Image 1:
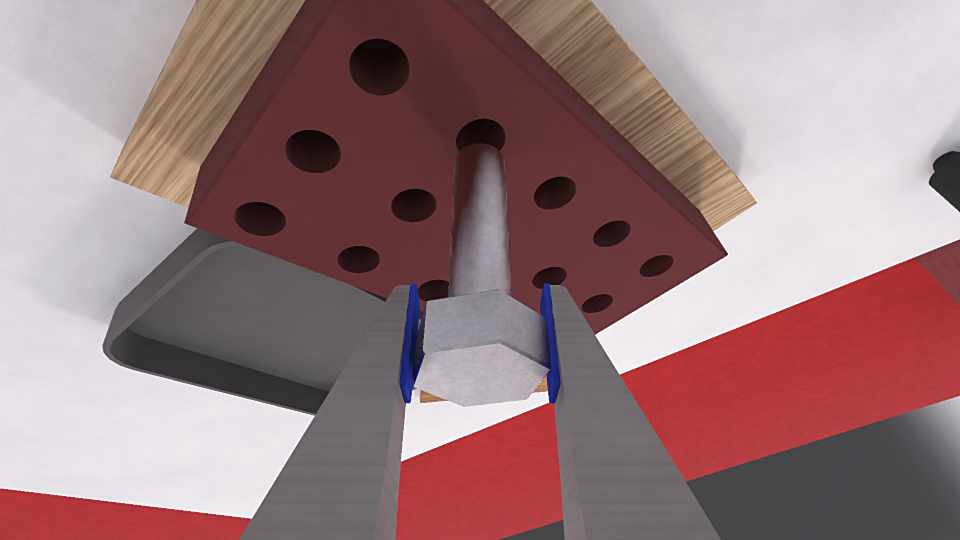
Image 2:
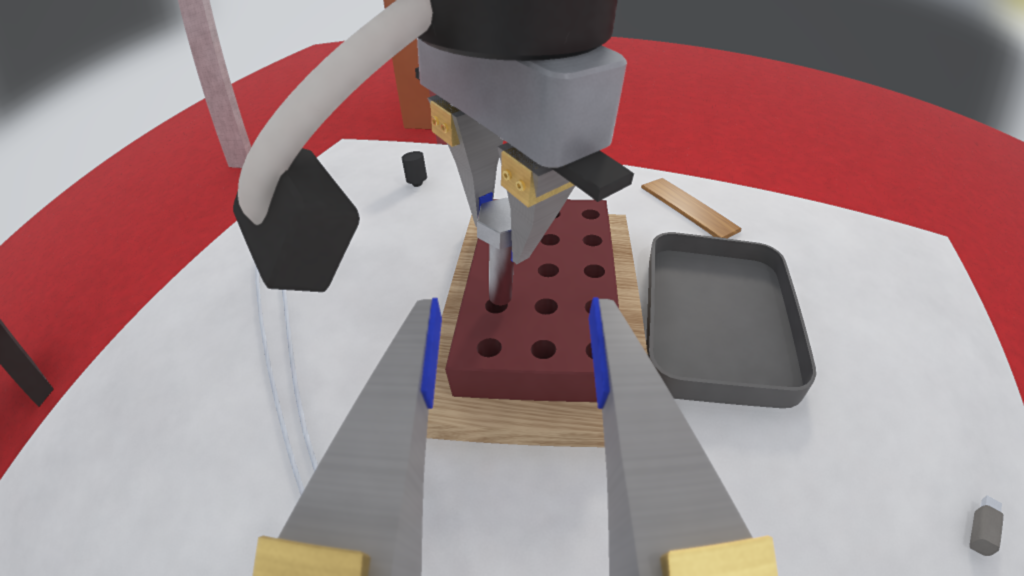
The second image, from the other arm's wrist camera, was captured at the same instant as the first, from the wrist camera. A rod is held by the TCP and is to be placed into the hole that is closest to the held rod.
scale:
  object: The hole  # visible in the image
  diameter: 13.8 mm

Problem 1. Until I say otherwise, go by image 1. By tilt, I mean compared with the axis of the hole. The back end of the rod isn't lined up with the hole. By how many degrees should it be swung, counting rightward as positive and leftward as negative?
+9.6°
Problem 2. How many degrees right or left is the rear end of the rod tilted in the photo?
9.6° left.
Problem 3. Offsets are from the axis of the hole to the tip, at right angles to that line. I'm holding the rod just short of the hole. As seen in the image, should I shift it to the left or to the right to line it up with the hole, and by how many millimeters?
To the right, 1.7 mm
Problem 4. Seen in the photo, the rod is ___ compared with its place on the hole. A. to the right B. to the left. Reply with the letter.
B
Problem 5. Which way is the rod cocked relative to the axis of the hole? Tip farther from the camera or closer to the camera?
Farther
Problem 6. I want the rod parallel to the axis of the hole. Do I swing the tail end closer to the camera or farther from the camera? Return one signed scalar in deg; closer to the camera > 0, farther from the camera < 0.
-2.6
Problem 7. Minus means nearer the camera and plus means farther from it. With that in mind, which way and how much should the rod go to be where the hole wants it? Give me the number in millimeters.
-2.2 mm
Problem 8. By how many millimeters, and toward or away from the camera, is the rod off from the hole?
2.2 mm away from the camera.
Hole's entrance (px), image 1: (480, 140)
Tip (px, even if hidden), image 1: (479, 159)
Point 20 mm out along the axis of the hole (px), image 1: (494, 189)
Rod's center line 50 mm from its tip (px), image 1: (479, 312)
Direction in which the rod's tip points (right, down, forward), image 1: [0.00, -0.77, 0.63]
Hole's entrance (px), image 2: (496, 305)
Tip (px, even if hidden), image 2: (500, 298)
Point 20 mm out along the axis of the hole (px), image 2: (493, 279)
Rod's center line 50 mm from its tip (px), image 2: (502, 236)
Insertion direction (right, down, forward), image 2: [0.06, 0.75, 0.66]
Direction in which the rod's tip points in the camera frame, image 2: [-0.05, 0.65, 0.76]
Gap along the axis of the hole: 5.0 mm
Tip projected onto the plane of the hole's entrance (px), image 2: (500, 304)
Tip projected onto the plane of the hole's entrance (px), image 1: (476, 148)
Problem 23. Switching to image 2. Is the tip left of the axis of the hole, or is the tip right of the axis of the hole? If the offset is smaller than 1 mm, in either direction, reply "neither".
Right
